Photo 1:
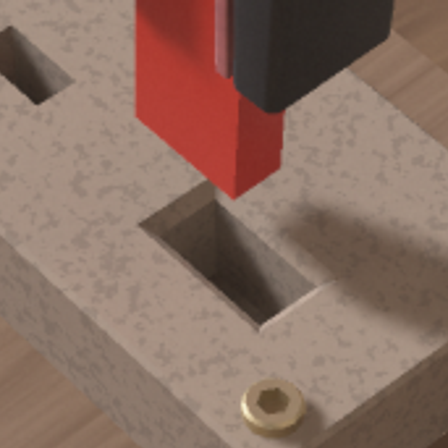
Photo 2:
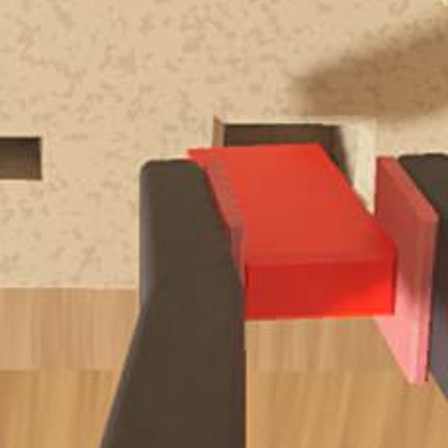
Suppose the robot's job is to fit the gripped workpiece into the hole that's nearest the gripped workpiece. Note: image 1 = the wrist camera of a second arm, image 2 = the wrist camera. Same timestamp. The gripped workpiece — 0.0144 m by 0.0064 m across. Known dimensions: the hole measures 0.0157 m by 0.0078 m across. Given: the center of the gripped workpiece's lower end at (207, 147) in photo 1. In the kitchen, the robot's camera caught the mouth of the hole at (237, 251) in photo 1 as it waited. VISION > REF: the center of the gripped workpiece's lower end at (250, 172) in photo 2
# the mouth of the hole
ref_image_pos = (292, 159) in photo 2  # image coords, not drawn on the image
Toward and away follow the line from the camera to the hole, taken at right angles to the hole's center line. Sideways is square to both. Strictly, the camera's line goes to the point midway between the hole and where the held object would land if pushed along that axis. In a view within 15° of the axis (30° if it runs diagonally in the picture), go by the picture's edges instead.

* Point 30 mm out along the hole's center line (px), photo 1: (236, 28)
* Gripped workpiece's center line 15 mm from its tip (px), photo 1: (211, 36)
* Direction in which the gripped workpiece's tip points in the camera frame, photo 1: [-0.08, 0.47, 0.88]
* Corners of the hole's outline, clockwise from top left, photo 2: (226, 127), (362, 128), (357, 191), (222, 190)
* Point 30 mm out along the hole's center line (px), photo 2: (350, 266)
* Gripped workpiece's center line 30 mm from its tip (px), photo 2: (316, 282)
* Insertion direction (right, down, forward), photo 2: [-0.01, -0.29, 0.96]
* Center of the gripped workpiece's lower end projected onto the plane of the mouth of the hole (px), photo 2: (238, 145)
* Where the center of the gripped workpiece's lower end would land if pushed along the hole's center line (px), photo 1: (208, 207)
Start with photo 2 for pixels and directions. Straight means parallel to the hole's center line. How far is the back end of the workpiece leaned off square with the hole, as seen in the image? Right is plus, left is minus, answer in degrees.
2°
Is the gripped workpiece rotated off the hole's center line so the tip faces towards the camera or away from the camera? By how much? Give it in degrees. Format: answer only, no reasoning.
0°
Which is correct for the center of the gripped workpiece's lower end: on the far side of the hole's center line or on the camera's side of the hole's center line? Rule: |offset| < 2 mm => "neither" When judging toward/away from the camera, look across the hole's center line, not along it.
Camera's side
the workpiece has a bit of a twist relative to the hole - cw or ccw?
ccw
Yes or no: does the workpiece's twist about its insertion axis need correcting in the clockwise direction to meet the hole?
Yes
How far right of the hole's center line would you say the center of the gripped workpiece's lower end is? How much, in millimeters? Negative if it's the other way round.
-4.8
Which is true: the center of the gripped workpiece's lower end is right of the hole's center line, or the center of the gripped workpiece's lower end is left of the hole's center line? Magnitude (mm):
Left, 4.8 mm
